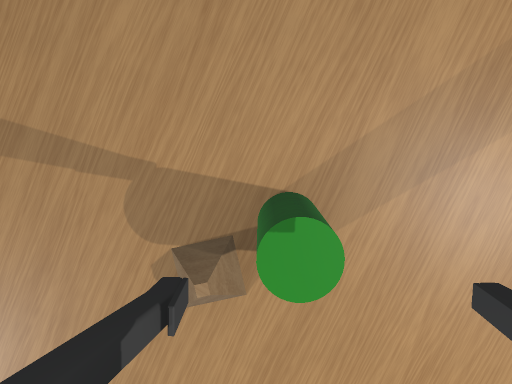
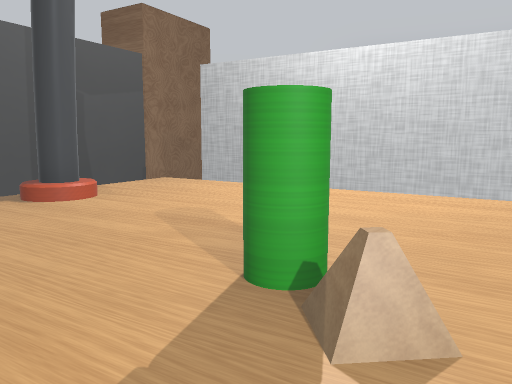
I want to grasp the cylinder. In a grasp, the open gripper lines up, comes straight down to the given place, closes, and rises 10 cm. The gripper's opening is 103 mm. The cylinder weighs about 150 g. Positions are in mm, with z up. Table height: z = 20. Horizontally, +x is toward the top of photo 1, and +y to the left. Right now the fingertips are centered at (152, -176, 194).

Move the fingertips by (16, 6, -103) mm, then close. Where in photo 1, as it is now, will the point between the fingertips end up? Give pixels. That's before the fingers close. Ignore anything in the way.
(293, 205)

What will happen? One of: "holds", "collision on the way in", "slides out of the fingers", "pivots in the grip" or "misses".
slides out of the fingers

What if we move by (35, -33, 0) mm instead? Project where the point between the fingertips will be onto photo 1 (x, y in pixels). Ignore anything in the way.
(426, 196)

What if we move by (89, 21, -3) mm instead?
(273, 42)

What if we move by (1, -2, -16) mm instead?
(330, 275)

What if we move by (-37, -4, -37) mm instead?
(325, 343)

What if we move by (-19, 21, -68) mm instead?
(268, 281)

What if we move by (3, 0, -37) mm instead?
(317, 257)
